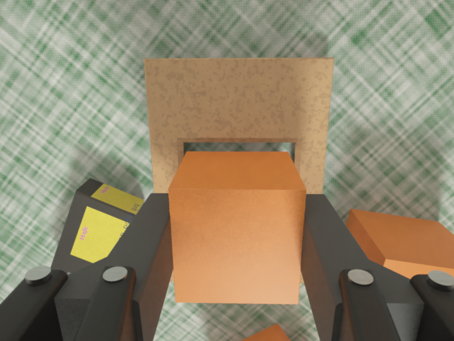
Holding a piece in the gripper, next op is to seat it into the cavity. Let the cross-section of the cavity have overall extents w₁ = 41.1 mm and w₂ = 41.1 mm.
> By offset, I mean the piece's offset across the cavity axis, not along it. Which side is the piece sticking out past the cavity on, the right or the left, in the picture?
left
